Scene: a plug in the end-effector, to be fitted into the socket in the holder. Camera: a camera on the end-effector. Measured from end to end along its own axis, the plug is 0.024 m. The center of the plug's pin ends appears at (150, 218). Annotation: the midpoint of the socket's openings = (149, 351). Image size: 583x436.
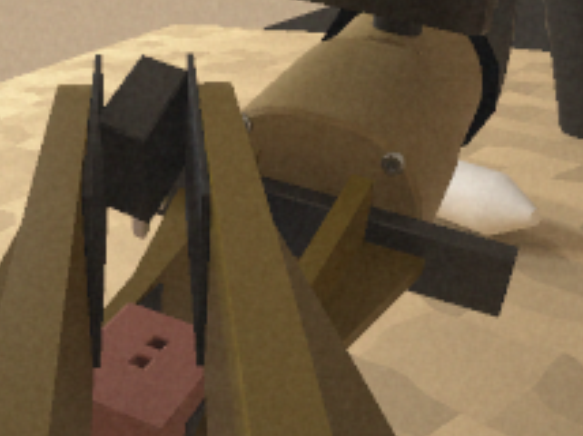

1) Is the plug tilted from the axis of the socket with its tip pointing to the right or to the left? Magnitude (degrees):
Right, 4 degrees
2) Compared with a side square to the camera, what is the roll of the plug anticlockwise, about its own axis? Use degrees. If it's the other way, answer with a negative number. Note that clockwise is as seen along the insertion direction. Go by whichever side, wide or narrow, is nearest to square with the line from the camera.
-31
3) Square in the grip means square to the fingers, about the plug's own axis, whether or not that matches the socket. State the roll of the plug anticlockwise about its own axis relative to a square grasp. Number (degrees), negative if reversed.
-28
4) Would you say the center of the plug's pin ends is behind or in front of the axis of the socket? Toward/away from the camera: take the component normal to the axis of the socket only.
In front
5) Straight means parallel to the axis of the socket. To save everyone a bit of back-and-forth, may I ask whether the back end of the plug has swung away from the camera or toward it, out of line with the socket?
Toward
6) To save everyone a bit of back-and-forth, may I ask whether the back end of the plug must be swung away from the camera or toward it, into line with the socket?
Away
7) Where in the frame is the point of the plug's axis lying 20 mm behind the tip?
(144, 117)
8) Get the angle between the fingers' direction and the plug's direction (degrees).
70 degrees
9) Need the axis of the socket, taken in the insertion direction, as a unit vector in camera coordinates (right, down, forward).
[-0.04, 0.90, 0.43]
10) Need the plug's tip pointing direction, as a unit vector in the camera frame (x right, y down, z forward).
[0.05, 0.62, 0.78]
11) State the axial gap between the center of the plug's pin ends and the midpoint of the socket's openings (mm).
24.8 mm
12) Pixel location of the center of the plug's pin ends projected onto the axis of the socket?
(159, 204)
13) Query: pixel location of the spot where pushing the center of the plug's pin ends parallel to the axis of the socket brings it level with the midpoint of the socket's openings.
(141, 366)
